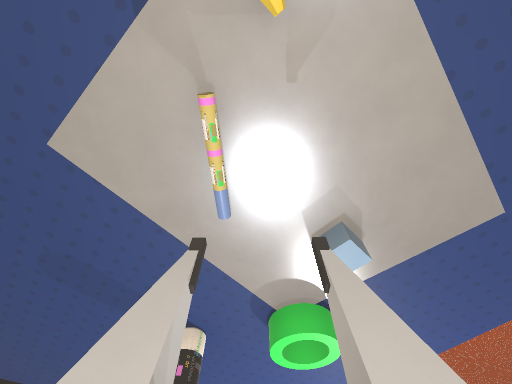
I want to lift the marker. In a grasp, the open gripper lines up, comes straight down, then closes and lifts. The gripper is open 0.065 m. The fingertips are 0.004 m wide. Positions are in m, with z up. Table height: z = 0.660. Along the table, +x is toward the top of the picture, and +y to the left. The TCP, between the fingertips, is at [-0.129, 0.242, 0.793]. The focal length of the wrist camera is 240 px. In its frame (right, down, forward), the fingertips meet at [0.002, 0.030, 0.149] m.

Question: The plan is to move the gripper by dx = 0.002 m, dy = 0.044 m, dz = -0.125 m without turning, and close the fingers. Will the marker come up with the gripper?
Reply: Yes
